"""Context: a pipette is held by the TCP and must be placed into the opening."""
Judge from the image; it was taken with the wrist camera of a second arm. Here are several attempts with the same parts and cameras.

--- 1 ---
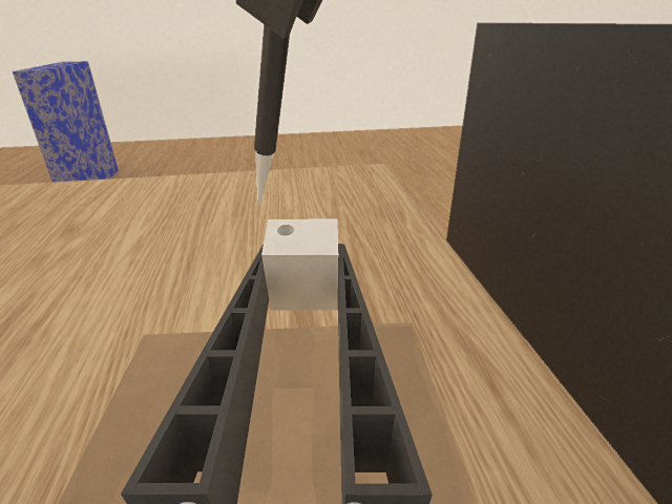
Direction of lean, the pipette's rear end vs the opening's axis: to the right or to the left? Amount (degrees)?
11° right
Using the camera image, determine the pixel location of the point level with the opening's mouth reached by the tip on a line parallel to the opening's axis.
[262, 223]

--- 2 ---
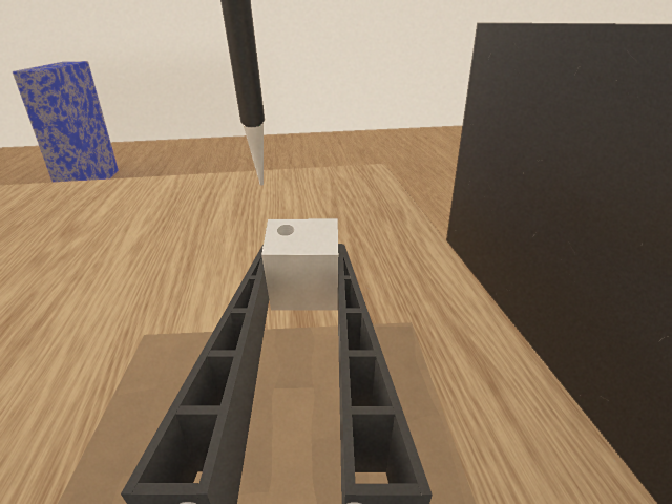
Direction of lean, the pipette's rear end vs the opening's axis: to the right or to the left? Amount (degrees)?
0°
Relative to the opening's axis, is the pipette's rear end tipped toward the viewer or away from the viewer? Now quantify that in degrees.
0°
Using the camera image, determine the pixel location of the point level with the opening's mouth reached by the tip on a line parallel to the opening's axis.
[268, 232]

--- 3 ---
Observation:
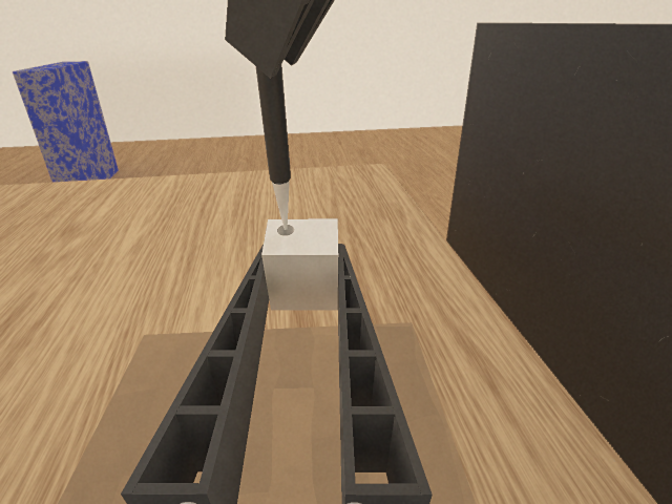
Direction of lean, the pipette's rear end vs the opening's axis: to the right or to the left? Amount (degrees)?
0°
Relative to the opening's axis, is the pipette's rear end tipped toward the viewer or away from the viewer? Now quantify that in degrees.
0°
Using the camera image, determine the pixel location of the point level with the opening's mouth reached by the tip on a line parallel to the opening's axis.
[285, 230]

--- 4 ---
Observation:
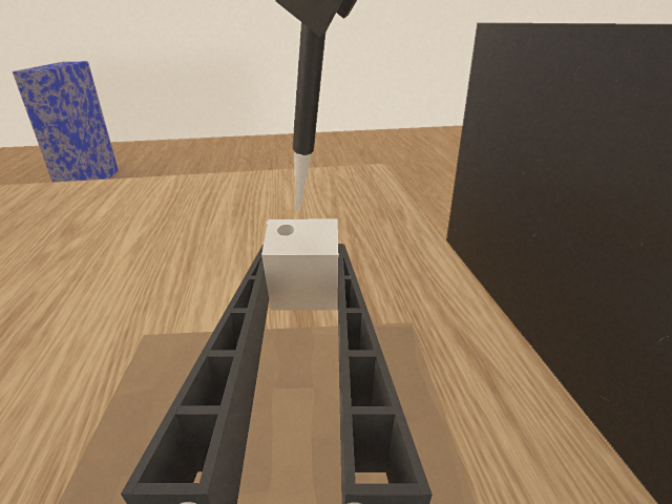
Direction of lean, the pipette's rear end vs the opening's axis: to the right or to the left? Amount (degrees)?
8° right
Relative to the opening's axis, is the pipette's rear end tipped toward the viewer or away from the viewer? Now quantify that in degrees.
10° away
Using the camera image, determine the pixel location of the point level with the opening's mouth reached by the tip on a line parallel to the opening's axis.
[299, 228]
